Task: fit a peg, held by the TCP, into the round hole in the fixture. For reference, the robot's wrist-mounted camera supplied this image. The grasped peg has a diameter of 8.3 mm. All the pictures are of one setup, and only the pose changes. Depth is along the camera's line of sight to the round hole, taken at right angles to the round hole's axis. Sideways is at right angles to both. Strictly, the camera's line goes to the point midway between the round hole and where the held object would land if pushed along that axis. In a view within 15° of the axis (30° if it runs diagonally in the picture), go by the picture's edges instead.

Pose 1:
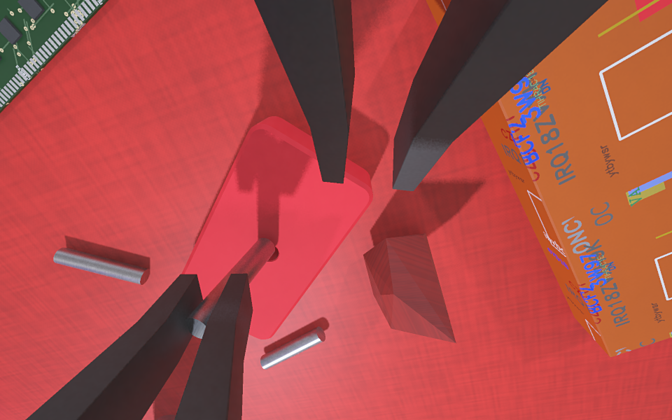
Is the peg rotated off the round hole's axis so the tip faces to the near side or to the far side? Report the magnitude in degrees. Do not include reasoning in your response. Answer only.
near side, 8°
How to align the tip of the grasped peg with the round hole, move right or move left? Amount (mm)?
right, 2.0 mm

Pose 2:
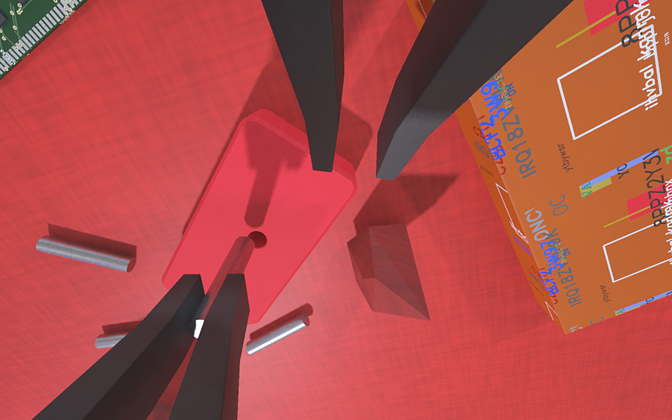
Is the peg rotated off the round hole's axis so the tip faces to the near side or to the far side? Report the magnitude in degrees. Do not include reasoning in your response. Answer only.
near side, 2°
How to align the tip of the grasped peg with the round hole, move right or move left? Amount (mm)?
right, 3.8 mm

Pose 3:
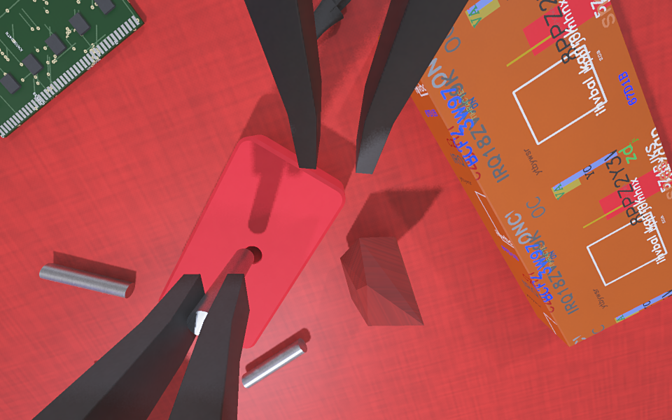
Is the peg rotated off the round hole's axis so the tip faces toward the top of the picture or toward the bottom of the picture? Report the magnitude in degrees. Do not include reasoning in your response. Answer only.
0°
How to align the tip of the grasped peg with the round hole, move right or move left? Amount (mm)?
right, 0.3 mm

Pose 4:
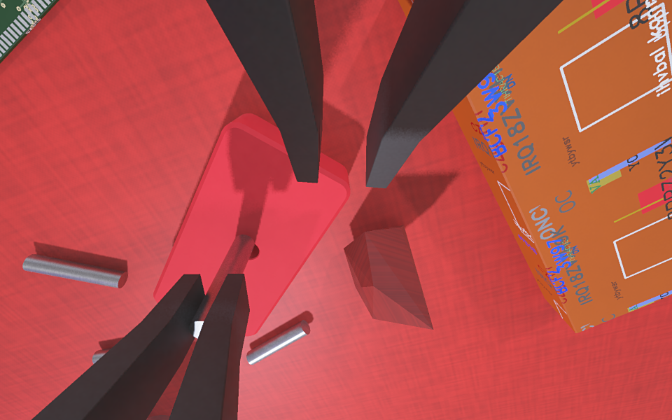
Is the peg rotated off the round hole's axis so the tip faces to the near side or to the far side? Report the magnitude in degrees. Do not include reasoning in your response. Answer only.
near side, 3°
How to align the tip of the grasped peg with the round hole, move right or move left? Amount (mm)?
right, 2.9 mm

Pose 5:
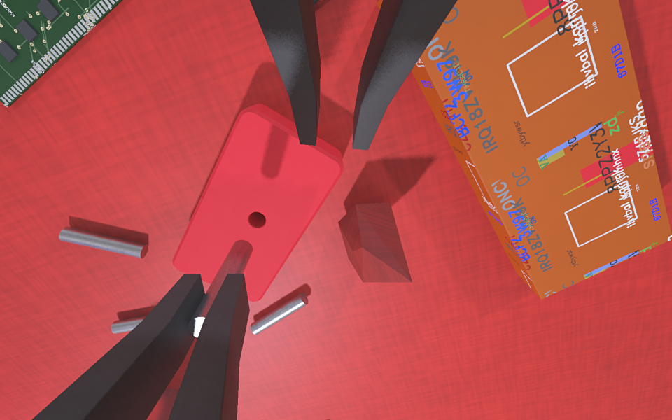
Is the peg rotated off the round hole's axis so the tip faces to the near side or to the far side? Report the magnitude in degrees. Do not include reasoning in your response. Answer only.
0°
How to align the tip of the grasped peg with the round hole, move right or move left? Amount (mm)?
0.0 mm

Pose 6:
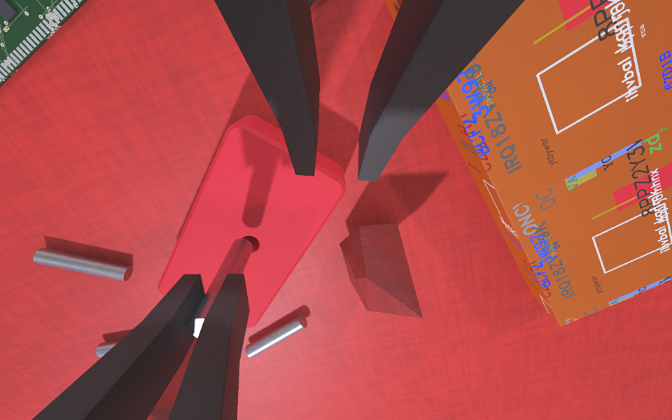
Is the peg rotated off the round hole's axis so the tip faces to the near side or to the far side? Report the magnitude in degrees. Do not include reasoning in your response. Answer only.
0°
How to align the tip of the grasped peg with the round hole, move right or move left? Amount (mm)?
right, 2.2 mm

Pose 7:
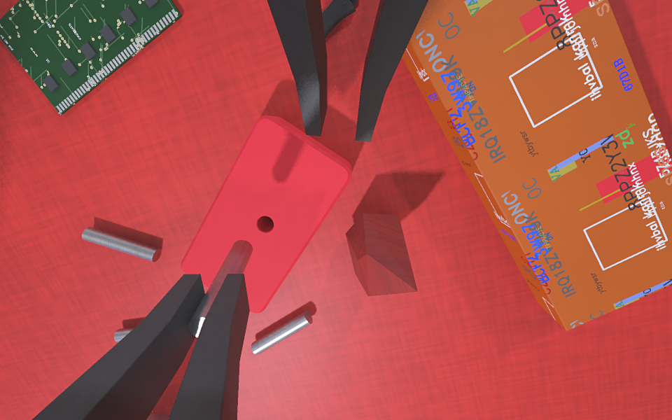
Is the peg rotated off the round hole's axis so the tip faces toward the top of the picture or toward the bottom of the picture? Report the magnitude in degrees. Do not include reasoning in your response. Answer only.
up, 9°
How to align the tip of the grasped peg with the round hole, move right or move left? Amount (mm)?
right, 1.0 mm

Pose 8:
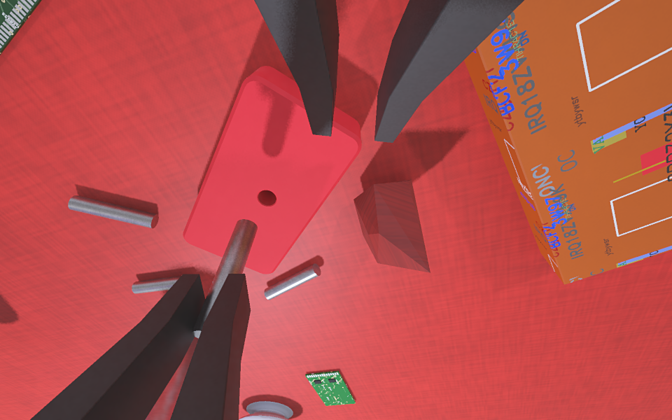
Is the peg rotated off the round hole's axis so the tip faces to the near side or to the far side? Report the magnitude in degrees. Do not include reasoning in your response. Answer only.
near side, 12°
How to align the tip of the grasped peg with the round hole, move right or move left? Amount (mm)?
right, 3.1 mm
